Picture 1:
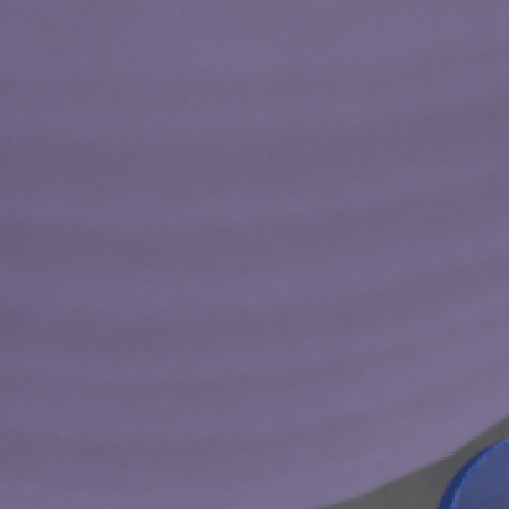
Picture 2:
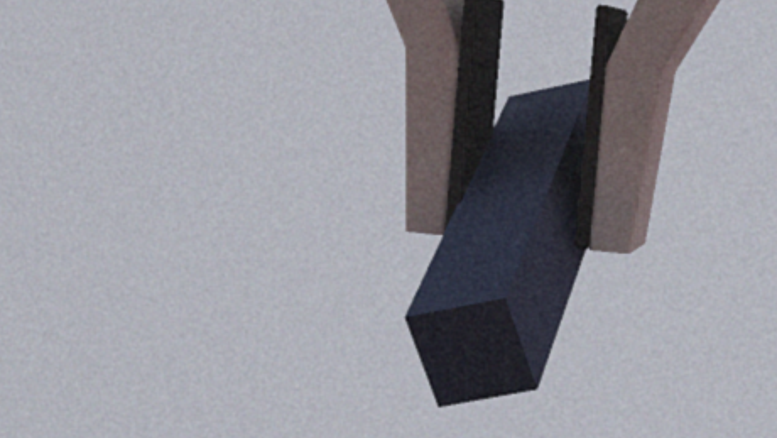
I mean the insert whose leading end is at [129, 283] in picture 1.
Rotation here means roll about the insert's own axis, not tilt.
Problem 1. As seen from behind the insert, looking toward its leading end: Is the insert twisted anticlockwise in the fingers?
no
